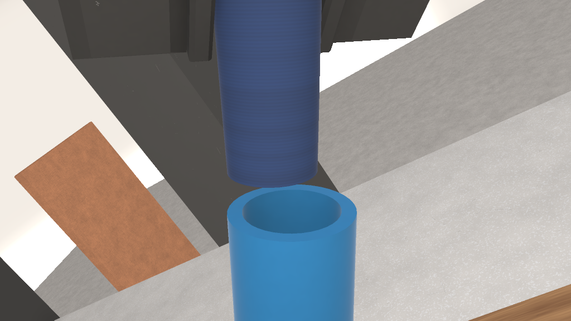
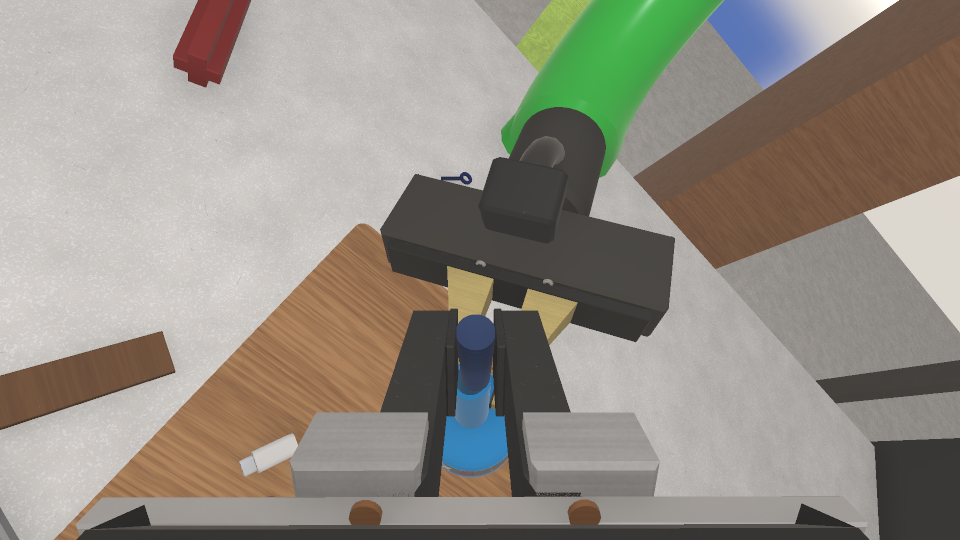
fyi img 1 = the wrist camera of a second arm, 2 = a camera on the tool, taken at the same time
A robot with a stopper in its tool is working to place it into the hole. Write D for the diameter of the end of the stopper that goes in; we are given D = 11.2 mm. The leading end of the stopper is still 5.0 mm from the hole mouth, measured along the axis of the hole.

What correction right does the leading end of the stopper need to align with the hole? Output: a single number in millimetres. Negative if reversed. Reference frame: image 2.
-2
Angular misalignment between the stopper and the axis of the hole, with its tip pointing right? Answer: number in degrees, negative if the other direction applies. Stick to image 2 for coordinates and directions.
0.1
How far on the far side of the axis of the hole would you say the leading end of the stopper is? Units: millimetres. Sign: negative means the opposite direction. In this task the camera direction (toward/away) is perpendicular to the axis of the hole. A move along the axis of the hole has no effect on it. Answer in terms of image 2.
-1
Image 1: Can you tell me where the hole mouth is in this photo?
(291, 209)
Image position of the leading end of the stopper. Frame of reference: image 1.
(272, 169)
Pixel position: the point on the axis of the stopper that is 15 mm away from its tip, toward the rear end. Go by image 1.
(268, 37)
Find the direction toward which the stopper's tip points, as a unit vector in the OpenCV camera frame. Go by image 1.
[0.02, 0.94, 0.34]
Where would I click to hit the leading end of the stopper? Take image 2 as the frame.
(475, 377)
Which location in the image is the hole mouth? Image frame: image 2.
(470, 379)
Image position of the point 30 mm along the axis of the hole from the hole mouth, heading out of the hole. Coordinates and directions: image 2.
(469, 344)
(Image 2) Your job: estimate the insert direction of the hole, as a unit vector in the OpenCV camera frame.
[-0.01, 0.57, 0.82]
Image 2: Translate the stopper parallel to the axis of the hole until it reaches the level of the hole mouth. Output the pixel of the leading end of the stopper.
(475, 382)
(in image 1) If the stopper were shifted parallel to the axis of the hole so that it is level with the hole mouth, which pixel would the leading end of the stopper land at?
(273, 208)
